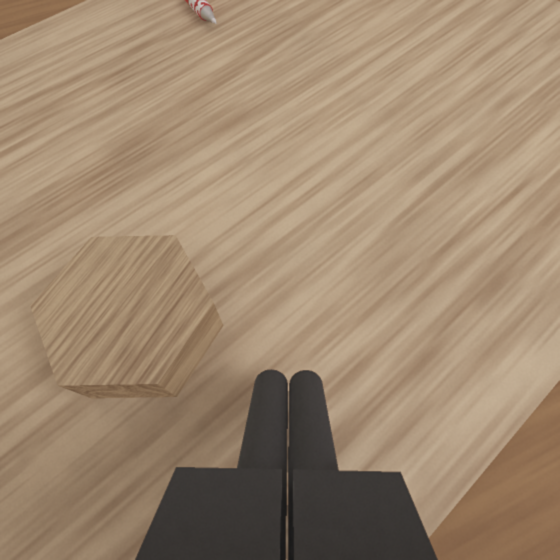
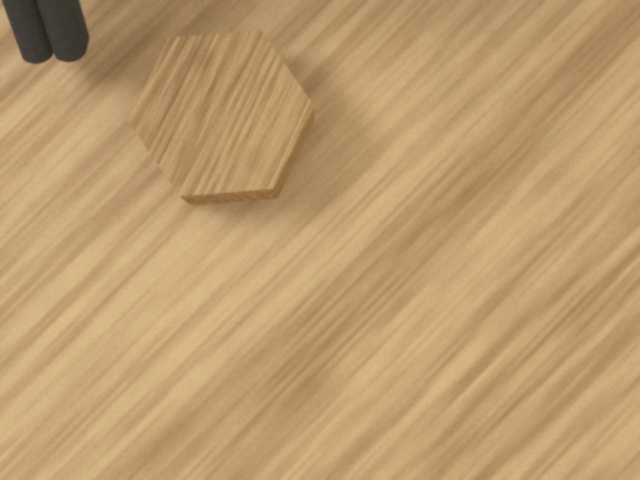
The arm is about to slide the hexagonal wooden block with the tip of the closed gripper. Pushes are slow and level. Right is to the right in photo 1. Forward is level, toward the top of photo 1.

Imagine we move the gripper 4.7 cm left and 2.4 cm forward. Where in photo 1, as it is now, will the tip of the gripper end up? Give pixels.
[160, 329]

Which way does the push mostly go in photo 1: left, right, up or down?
left

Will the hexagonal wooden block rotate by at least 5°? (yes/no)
no
